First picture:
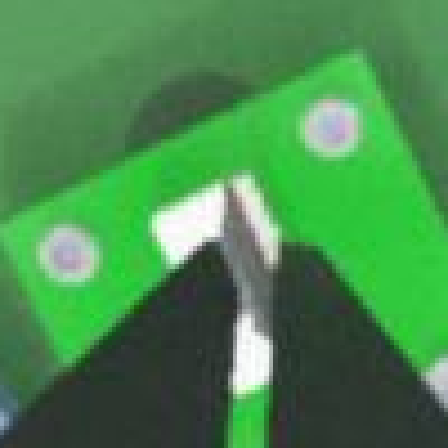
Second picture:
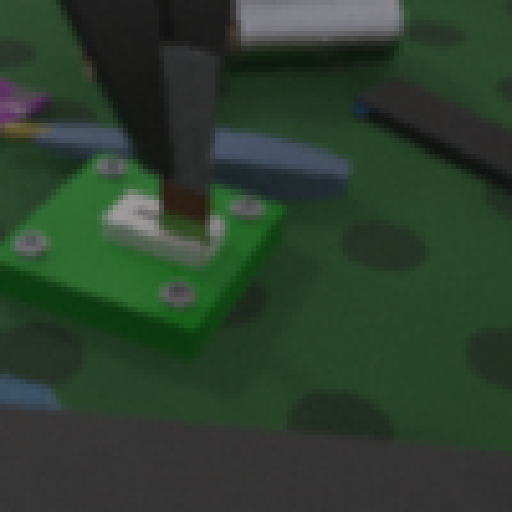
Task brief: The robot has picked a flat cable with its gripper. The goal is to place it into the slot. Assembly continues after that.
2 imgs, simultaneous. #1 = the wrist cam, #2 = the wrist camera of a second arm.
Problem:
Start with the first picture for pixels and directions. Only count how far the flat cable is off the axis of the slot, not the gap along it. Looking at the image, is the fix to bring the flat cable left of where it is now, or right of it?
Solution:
The fix is to bring it left.

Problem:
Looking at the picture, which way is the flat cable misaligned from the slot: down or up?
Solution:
Up

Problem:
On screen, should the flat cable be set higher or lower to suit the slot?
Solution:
lower

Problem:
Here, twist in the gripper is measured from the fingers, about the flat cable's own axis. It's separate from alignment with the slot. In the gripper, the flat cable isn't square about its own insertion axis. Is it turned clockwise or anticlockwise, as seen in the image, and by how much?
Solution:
anticlockwise, 29°
